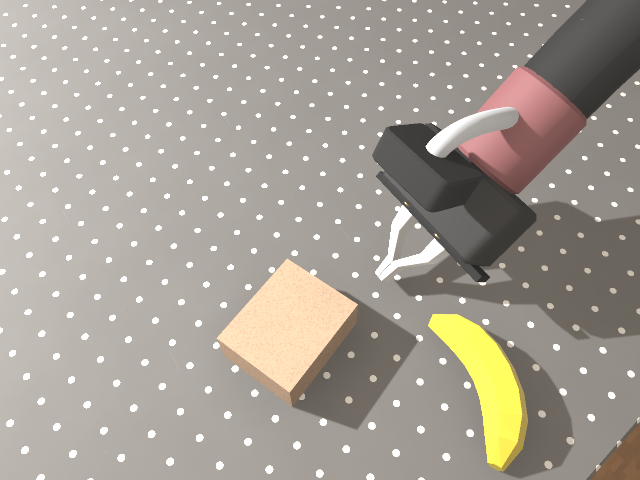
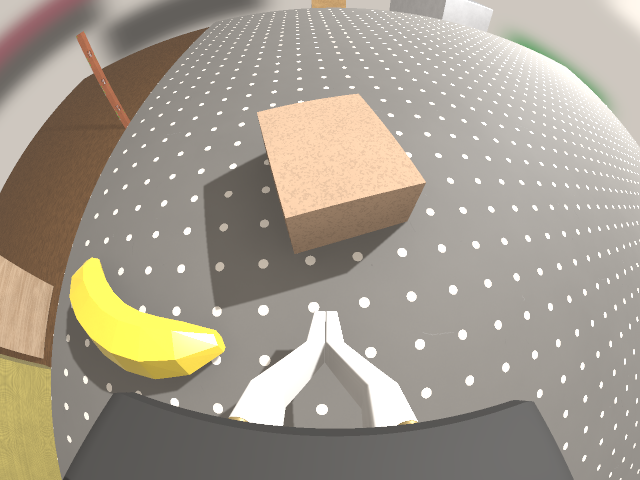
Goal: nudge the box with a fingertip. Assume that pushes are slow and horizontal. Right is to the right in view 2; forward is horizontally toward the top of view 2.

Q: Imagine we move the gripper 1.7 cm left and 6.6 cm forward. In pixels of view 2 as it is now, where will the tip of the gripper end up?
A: [292, 194]

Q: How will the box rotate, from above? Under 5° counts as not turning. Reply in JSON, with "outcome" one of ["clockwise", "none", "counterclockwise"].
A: {"outcome": "clockwise"}

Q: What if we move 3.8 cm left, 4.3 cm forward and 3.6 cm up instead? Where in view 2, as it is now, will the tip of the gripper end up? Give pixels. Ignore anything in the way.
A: [222, 186]
